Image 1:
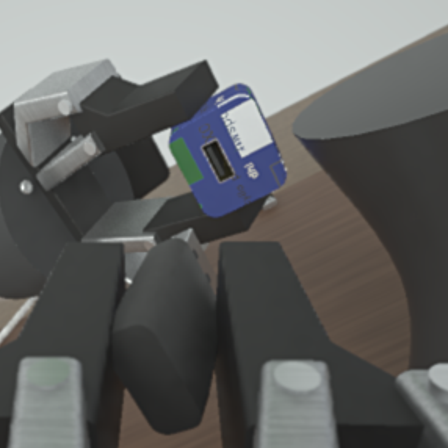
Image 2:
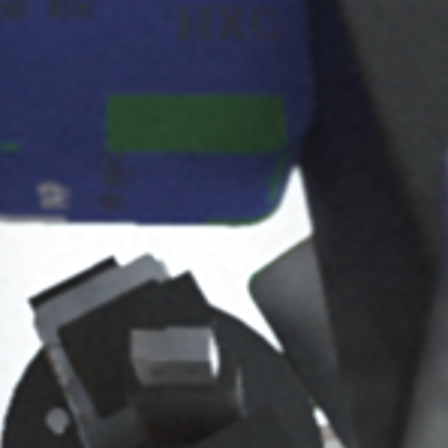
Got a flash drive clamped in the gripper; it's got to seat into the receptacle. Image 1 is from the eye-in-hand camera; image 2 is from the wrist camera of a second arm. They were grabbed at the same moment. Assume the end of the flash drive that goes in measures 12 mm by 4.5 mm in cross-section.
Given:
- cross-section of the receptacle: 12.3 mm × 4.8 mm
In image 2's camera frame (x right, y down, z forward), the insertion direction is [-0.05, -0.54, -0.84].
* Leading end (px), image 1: (195,258)
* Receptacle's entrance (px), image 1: (218,161)
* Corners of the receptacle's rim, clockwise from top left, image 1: (201,147), (216,139), (234,175), (220,182)
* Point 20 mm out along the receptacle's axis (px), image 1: (219,186)
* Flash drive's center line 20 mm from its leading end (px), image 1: (179,305)
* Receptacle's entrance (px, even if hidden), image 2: (136,118)
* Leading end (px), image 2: (170,344)
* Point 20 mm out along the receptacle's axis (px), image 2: (134,198)
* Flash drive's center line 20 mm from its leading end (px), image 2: (183,385)
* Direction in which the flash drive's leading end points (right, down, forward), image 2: [-0.18, -0.58, -0.79]
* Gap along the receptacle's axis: 68 mm
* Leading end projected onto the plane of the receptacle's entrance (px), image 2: (197,150)
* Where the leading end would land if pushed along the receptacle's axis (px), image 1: (199,149)
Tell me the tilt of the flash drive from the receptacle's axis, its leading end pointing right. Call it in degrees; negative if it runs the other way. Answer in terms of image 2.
-8.1
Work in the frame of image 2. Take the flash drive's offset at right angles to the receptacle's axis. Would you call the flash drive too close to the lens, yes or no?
Yes
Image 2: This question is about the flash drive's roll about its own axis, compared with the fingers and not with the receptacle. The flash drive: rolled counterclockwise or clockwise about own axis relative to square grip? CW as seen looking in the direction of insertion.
Counterclockwise
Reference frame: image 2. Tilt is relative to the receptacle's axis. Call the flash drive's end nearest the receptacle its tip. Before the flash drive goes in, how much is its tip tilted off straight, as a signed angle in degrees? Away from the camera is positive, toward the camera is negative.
+2.7°
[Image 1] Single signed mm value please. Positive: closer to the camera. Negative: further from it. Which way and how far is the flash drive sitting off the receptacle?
4
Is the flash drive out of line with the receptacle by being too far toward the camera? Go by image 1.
Yes
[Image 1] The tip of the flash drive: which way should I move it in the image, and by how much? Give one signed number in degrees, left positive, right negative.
6.5°
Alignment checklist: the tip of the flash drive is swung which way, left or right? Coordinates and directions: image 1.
right
